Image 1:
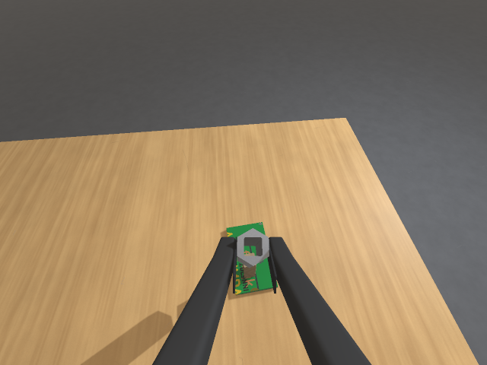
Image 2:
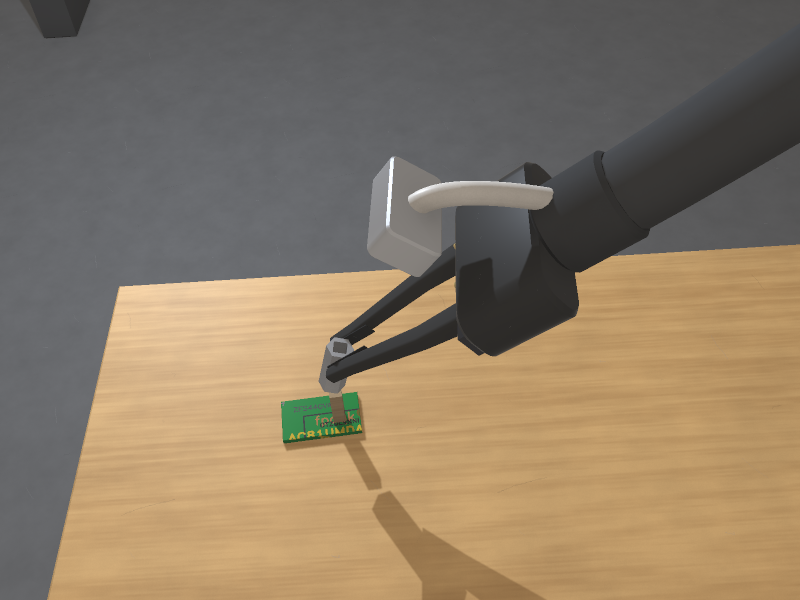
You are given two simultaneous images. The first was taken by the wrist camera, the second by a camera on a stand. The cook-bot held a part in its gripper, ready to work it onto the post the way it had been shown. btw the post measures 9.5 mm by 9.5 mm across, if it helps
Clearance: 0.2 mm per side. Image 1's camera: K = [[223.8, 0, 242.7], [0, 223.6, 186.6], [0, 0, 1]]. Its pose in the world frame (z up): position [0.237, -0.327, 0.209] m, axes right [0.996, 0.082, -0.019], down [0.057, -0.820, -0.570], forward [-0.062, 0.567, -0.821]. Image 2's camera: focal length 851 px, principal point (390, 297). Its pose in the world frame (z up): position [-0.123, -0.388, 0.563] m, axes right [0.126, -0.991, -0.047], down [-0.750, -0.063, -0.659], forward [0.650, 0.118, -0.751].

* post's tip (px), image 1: (249, 259)
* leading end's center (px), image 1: (249, 253)
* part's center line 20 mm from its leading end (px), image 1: (250, 250)
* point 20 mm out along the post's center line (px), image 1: (249, 251)
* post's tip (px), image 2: (335, 392)
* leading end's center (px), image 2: (331, 383)
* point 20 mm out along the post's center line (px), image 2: (332, 376)
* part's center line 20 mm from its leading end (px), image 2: (335, 367)
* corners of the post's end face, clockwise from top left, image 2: (328, 387), (340, 386), (342, 396), (329, 398)
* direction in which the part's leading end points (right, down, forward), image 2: [-0.19, 0.67, 0.71]
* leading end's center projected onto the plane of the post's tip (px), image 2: (333, 392)
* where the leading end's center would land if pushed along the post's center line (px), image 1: (248, 257)
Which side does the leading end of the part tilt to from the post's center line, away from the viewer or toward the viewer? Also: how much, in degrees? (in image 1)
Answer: 13 deg away
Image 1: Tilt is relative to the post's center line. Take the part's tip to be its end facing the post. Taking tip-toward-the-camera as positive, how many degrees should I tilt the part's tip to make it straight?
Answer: 13 degrees
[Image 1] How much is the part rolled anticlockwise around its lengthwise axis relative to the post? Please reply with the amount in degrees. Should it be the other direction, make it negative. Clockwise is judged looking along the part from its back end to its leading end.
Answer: -10
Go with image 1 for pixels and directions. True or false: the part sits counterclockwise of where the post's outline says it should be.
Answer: False.
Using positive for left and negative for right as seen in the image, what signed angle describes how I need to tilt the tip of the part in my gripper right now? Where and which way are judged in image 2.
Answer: -14°
